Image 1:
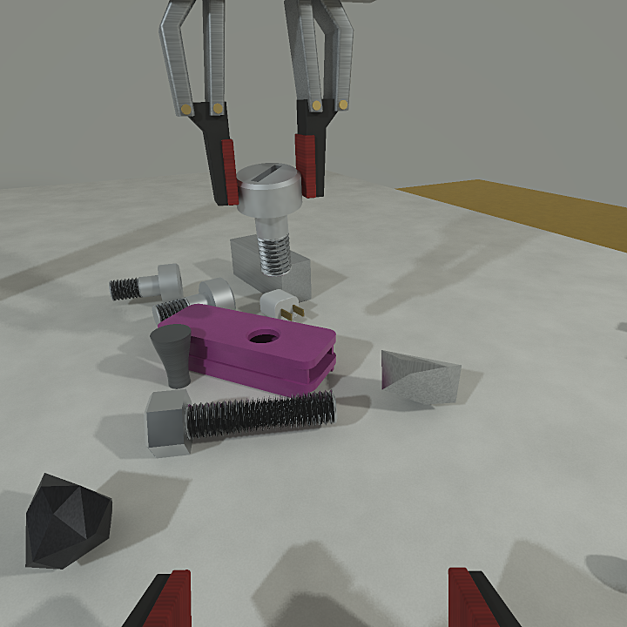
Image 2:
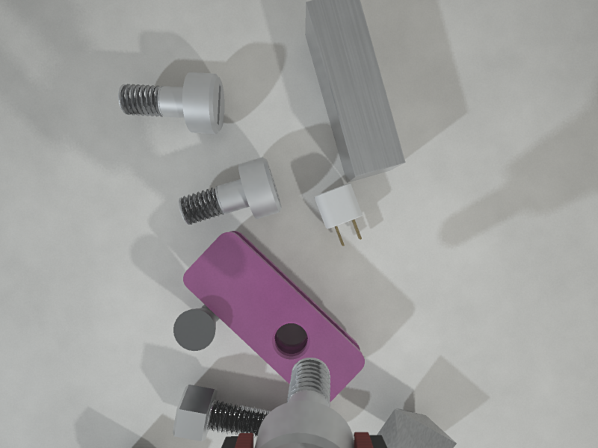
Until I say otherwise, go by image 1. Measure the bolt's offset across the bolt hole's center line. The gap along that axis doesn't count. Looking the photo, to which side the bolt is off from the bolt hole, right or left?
Right

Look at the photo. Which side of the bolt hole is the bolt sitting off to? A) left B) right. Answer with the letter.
B

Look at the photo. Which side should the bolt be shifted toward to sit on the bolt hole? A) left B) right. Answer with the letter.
A

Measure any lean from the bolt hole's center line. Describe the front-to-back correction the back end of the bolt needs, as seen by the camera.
Leaning away from the camera

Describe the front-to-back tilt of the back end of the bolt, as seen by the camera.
Leaning toward the camera

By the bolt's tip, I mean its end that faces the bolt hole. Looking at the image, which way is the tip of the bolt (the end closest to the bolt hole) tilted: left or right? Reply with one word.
right

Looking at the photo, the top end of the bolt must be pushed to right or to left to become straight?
right
